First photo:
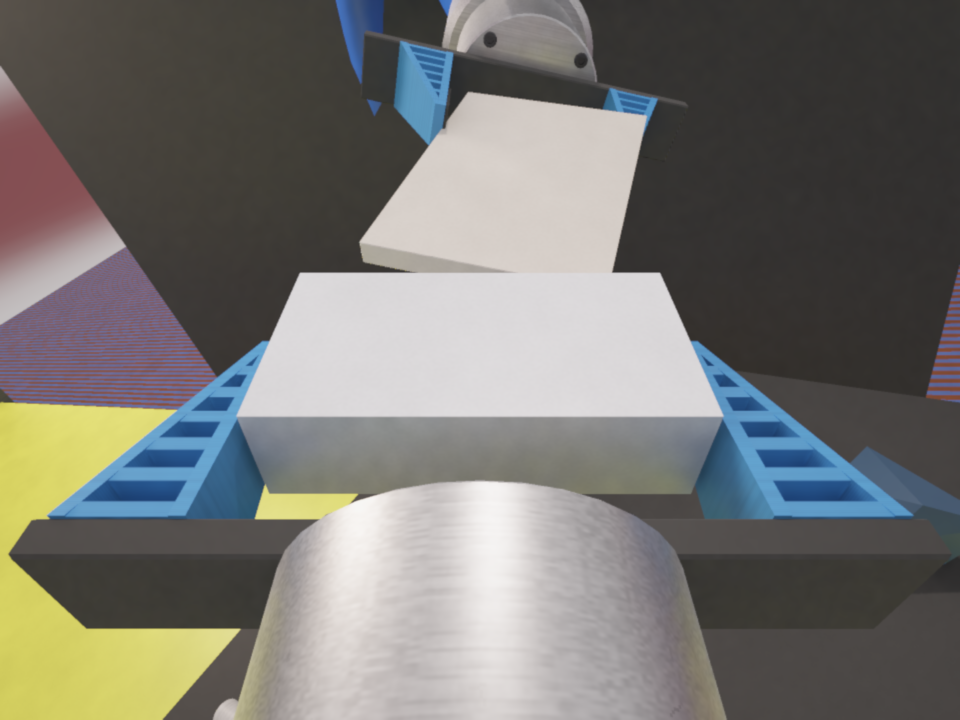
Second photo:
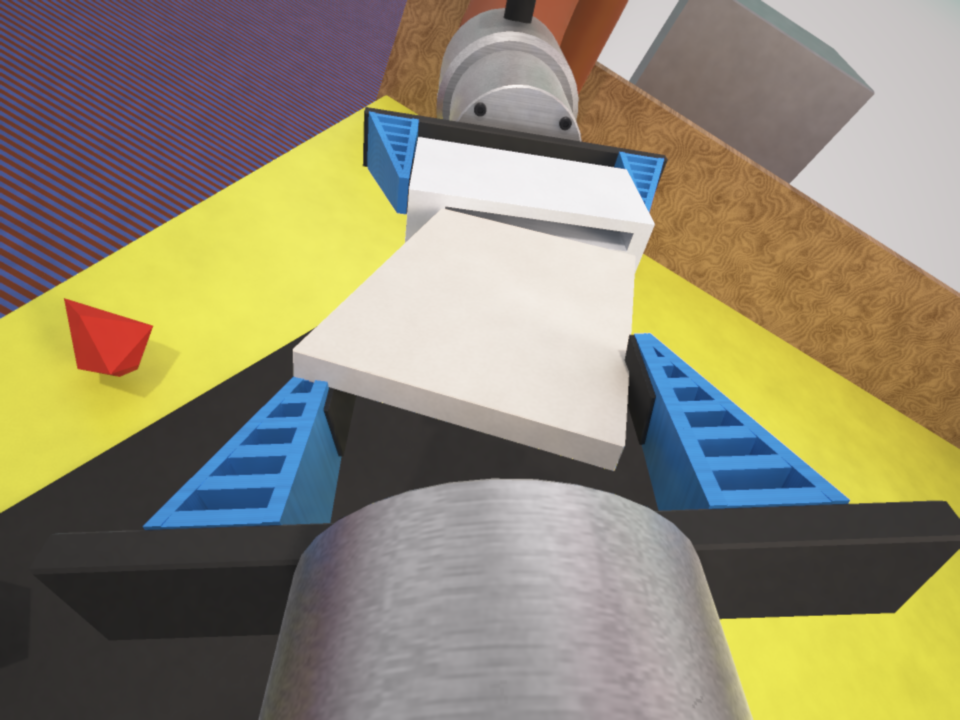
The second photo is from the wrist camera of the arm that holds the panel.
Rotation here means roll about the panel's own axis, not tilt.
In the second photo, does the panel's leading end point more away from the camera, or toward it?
Away
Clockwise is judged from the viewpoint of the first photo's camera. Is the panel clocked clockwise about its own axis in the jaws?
No
